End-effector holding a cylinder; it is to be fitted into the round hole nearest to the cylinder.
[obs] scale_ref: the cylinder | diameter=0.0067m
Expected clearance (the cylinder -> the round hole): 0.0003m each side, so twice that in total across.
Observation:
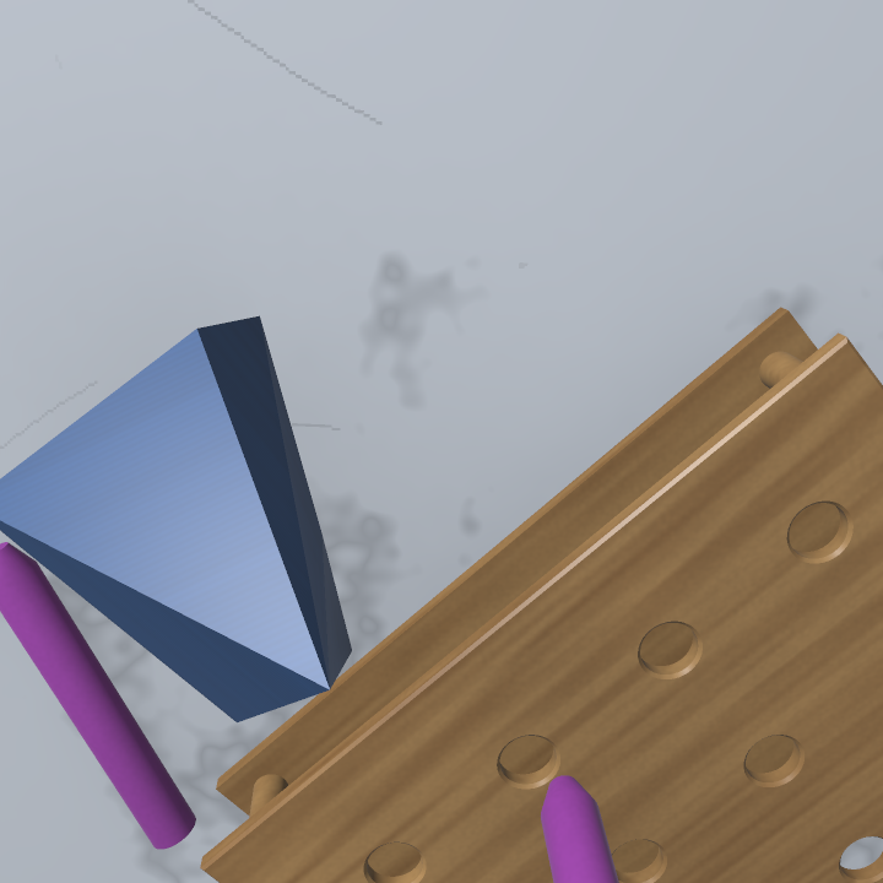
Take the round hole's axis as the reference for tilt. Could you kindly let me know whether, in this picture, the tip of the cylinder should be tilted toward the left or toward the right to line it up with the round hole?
The tip should be tilted toward the left.

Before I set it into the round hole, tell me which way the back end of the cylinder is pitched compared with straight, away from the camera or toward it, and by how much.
Away from the camera by 7.8°

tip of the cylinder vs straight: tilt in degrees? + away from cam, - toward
-7.8°

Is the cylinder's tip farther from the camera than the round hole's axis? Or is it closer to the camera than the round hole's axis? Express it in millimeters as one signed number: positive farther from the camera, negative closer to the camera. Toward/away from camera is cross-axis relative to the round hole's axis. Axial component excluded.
-1.6

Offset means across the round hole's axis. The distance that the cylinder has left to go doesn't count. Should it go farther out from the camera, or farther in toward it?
Farther out from the camera, 1.6 mm.

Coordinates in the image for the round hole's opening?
(528, 762)

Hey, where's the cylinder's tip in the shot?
(563, 786)

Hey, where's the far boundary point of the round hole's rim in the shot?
(535, 785)

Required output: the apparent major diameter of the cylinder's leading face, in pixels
29 px

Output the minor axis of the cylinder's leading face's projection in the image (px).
21 px

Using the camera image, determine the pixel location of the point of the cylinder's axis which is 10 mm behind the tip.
(579, 857)

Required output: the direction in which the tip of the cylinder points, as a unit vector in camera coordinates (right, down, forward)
[-0.07, -0.45, 0.89]

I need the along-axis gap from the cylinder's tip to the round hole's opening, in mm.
7.9 mm

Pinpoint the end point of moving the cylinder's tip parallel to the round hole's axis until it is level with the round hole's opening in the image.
(550, 744)

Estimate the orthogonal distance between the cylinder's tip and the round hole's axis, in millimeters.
3.6 mm
